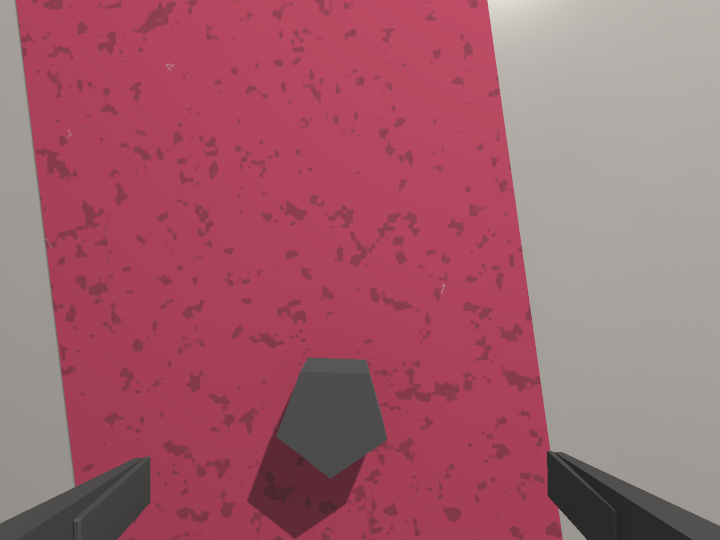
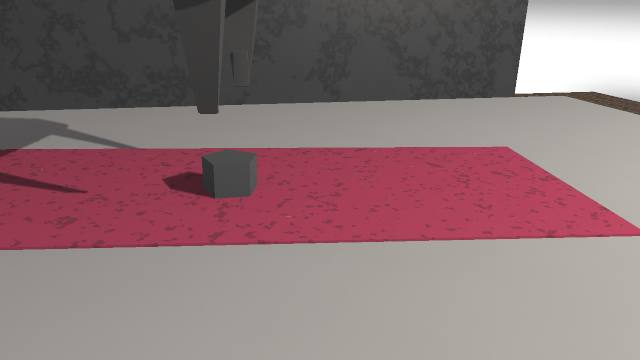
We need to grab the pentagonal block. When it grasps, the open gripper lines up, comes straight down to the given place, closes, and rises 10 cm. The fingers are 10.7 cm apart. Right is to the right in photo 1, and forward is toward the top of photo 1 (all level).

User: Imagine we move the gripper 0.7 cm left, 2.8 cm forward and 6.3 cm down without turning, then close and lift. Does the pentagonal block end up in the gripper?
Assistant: No

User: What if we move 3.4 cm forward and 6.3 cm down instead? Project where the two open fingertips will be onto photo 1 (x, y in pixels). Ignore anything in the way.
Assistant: [225, 323] and [474, 321]
